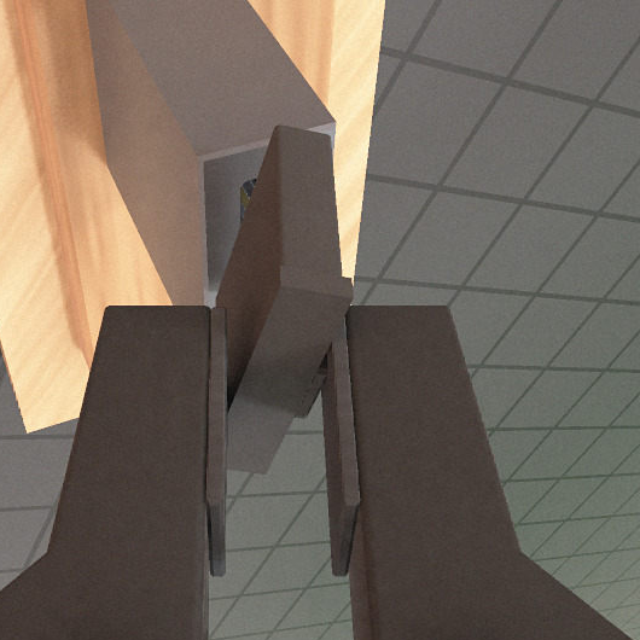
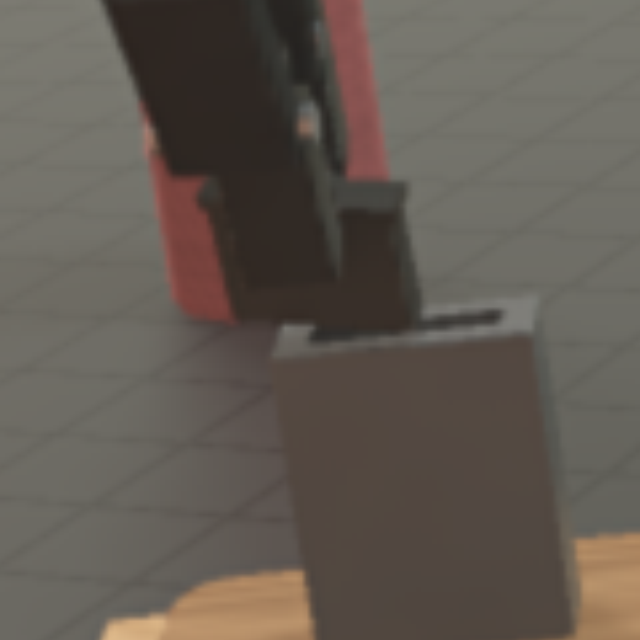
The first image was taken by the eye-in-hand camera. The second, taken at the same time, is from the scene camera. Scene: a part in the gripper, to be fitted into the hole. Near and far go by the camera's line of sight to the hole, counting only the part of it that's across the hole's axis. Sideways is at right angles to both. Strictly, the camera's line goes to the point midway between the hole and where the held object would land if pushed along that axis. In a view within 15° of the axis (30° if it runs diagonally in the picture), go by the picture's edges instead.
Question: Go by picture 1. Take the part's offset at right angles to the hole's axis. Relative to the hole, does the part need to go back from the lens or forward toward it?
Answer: Back from the lens, 8.6 mm.

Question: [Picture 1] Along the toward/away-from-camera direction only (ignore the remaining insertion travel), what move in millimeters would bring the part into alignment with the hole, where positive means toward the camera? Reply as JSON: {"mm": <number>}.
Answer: {"mm": -8.6}

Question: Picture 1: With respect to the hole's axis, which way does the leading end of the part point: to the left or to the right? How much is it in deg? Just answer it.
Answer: right, 20°

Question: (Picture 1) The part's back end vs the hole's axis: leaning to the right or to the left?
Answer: left

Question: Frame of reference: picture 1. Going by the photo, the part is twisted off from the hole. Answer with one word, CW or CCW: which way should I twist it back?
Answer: CCW

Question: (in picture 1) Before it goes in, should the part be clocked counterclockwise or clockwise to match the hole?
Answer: counterclockwise

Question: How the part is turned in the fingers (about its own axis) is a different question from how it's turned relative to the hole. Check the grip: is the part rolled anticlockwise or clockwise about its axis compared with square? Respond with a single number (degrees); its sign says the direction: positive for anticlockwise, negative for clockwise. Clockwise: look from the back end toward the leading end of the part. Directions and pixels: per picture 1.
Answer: -14
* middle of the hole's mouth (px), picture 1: [267, 265]
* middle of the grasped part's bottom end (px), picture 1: [268, 223]
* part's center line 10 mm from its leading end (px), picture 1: [270, 303]
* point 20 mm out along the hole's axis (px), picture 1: [351, 412]
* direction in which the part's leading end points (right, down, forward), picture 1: [0.00, -0.77, 0.64]
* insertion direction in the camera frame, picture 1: [-0.37, -0.71, 0.60]
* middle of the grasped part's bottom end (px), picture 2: [328, 315]
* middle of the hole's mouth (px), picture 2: [405, 326]
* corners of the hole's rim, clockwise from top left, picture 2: [310, 329], [504, 308], [500, 323], [304, 345]
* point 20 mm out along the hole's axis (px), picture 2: [381, 169]
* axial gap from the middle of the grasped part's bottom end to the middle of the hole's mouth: 2.9 mm
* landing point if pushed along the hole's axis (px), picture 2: [332, 338]
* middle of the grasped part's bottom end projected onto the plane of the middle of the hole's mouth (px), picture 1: [256, 203]
